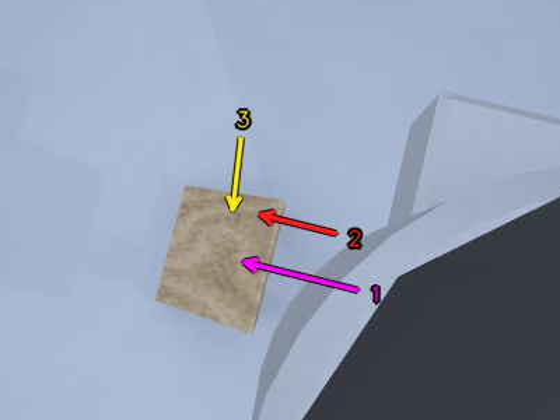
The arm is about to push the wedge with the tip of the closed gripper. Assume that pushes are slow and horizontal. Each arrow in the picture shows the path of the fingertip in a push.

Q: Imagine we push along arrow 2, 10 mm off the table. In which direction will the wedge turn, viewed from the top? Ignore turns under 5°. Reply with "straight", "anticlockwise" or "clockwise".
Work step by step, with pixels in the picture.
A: The push goes from (335, 233) to (261, 215).
In the picture, it goes mostly left.
The center of mass is at (232, 258).
The push's line passes above the center of mass.
Pushing left, above the center of mass, turns it counterclockwise.
Answer: anticlockwise
